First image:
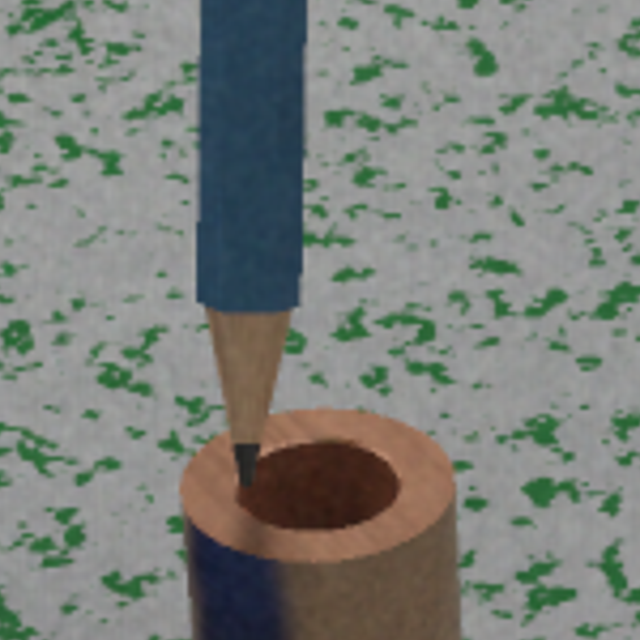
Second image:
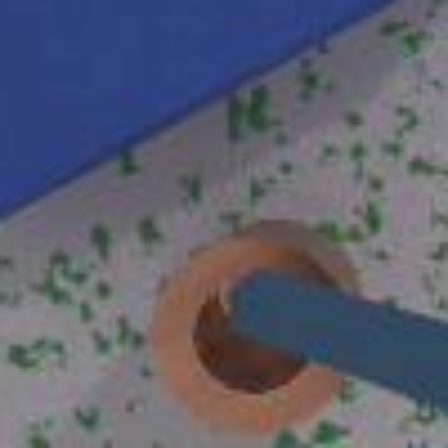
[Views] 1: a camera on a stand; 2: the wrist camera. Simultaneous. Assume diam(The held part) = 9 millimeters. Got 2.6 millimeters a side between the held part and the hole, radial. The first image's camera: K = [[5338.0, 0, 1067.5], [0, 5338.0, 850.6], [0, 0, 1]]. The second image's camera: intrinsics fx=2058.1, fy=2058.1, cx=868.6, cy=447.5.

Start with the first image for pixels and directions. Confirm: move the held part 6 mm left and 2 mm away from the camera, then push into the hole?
Not yet. That move goes the wrong way. Tilt the held part's back end 5° left and 21° toward the camera, pivoting on its leading end. Move the held part 6 mm right and 2 mm away from the camera. Then slide it straight in.
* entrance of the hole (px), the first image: x=317, y=483
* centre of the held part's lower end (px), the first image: x=246, y=486
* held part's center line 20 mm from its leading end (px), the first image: x=249, y=259
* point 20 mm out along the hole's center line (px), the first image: x=305, y=289
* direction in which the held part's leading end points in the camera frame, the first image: [-0.06, 0.96, 0.29]
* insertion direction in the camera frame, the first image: [-0.03, 0.79, 0.62]
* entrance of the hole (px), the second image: x=253, y=337
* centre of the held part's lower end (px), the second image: x=220, y=291
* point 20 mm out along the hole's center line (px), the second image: x=239, y=355
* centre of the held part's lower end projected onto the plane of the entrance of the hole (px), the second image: x=222, y=290
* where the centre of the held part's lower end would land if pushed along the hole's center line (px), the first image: x=247, y=503
